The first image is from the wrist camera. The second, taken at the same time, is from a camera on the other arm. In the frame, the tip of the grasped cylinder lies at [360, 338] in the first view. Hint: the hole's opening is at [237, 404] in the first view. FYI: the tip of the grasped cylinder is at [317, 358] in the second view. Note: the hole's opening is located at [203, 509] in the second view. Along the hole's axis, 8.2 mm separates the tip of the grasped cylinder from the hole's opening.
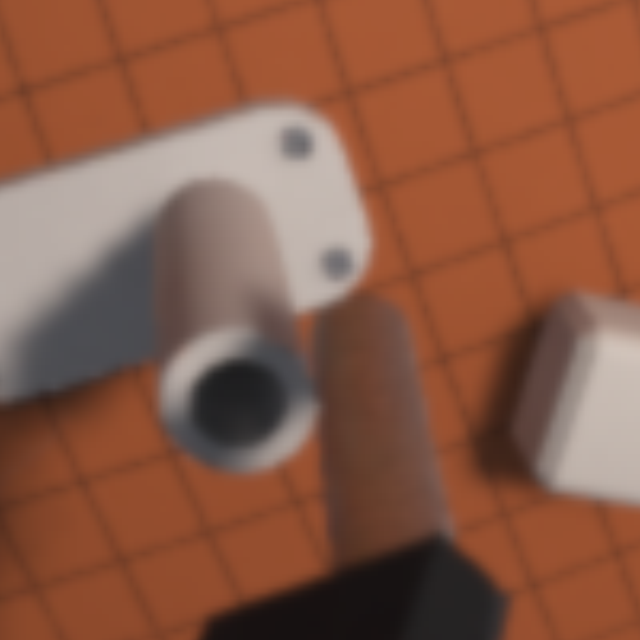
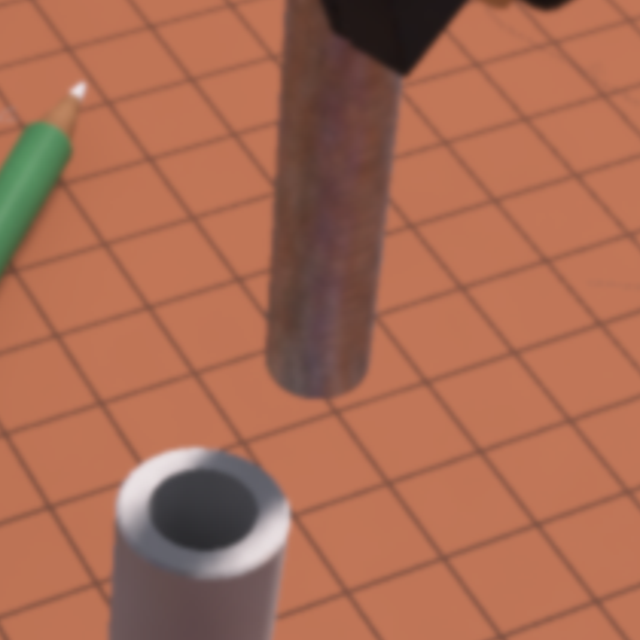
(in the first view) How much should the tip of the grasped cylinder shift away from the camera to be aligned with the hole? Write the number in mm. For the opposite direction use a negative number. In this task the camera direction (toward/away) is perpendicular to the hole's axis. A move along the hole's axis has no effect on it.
8
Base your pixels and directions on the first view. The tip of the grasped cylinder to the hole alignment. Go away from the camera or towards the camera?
Away
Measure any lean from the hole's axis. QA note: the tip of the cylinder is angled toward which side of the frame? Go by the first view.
Right
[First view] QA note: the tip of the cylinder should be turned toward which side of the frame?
Left
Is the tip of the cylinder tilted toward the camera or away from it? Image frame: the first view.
toward
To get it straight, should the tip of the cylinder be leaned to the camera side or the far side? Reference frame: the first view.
Lean it 4° to the far side.
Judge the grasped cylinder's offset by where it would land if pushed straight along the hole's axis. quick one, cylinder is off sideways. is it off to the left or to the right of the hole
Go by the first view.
to the right
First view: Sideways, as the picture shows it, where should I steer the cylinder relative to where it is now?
Further left
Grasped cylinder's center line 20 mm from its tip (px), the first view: [376, 446]
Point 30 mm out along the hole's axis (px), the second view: [228, 268]
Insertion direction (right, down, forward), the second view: [-0.03, 0.61, 0.79]
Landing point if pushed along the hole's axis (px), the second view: [308, 420]
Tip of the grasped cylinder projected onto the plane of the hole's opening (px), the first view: [350, 306]
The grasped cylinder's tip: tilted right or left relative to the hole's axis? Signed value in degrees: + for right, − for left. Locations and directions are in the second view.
3
